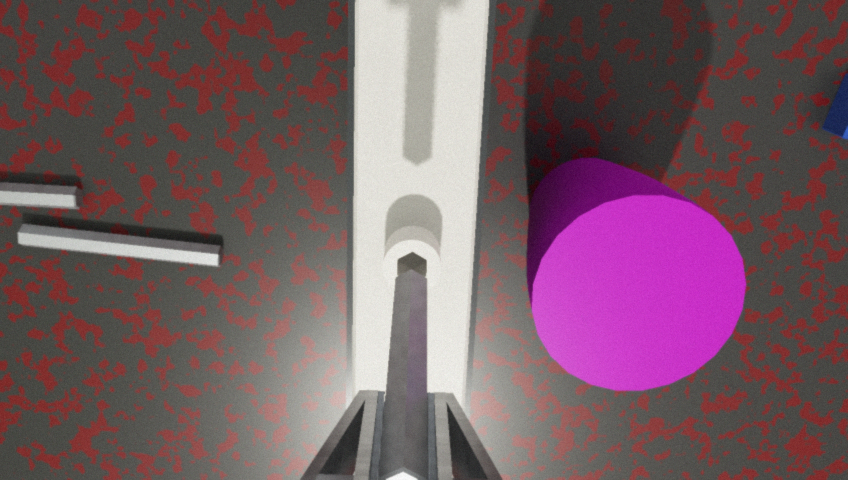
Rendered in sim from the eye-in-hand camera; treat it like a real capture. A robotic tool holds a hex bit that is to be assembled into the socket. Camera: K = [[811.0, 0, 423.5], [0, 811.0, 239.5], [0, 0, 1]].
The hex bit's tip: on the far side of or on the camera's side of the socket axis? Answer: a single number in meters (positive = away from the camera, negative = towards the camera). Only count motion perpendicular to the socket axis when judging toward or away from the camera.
-0.0029
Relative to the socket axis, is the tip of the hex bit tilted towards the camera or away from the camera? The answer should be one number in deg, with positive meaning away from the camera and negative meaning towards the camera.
-2
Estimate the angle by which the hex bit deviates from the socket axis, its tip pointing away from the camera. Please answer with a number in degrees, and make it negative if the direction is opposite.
-2
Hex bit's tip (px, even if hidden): [411, 285]
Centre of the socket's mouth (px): [412, 267]
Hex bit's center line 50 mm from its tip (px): [405, 432]
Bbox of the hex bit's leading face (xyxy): [397, 271, 424, 298]
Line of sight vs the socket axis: 22°
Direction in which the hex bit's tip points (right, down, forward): [0.00, -0.37, 0.93]
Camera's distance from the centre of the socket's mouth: 18.0 cm
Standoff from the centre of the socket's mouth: 0.0170 m
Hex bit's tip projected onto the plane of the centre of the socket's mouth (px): [411, 255]
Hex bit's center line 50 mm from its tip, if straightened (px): [407, 420]
